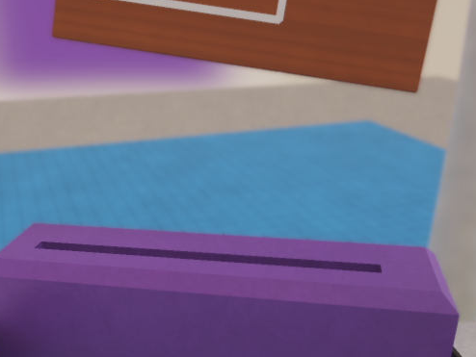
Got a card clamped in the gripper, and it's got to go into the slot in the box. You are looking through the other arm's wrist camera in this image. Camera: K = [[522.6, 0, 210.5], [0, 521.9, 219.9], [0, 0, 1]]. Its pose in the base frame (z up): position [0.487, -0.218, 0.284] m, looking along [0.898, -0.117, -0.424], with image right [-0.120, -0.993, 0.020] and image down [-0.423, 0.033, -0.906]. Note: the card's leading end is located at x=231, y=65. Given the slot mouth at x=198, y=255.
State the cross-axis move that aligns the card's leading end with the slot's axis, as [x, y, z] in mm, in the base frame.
[-5.2, 6.3, -0.2]
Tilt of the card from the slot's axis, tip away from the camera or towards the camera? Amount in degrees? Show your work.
If it were straight, the card would be seen about 82° from end-on
It's seen about 97° from end-on
Its rear end leans 97 - 82 = 15° away from the camera, so its tip points towards the camera
Answer: Towards, 15 degrees
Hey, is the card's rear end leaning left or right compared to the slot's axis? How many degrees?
Right, 10 degrees
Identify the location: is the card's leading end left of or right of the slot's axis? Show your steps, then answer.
Tip at x=231, y=65, slot at x=198, y=255
Gap along the axis ≈ 28.4 mm
Pushed straight in, it lands at x=232, y=238
Its miss has a component of 34.3 px right
Scale that way ≈ 6.1 px/mm
Offset = 34.3 / 6.1 = 5.6 mm
Answer: Right
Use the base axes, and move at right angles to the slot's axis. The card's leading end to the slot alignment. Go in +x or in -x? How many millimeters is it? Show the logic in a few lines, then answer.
Move right ≈ -5.6 mm, along [-0.12, -0.99, 0.05]
Move away from the camera ≈ -5.9 mm, along [0.99, -0.12, -0.01]
x: -5.6 × -0.12 + -5.9 × 0.99 = -5.2 mm
Answer: -x, 5.2 mm
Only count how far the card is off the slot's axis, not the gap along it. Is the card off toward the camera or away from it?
away
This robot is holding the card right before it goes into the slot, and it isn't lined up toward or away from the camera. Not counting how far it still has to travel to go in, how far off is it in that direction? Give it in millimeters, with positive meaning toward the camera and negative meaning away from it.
-5.9 mm
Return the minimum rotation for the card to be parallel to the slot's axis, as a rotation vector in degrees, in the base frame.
[-12, -13, 1]
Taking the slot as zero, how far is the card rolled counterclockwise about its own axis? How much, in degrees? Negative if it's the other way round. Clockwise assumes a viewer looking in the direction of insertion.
6
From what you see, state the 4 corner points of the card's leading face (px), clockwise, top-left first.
x=60, y=38, x=407, y=91, x=405, y=92, x=62, y=39
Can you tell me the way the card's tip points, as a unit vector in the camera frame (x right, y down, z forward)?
[-0.16, 0.97, 0.16]
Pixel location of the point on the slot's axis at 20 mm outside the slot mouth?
x=193, y=132
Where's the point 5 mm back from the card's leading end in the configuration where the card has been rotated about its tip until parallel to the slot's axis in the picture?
x=230, y=28
